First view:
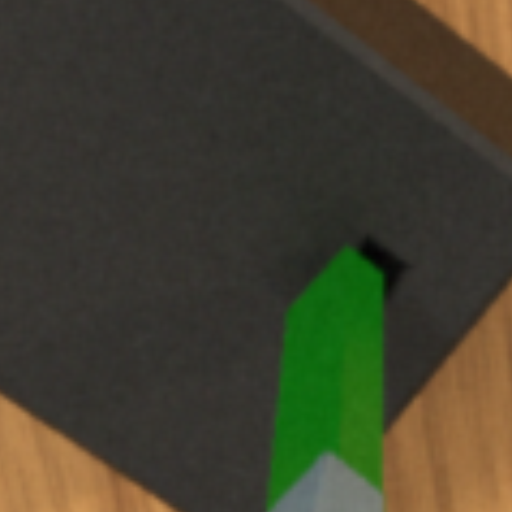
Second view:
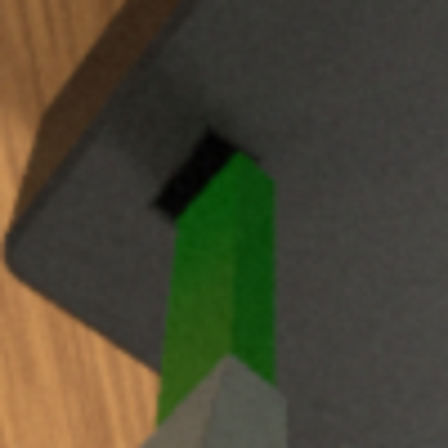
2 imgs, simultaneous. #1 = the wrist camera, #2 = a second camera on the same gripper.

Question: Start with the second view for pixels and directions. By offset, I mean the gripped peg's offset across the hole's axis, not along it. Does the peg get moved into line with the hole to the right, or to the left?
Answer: left
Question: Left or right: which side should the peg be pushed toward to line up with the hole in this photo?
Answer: left
